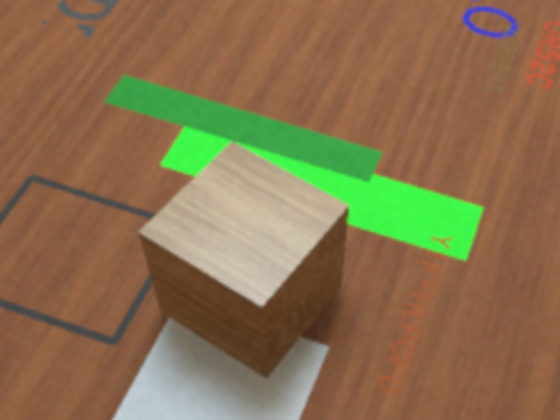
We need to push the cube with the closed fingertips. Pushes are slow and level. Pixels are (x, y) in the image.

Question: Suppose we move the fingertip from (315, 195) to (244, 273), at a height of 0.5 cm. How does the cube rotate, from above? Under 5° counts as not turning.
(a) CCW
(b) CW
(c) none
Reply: a
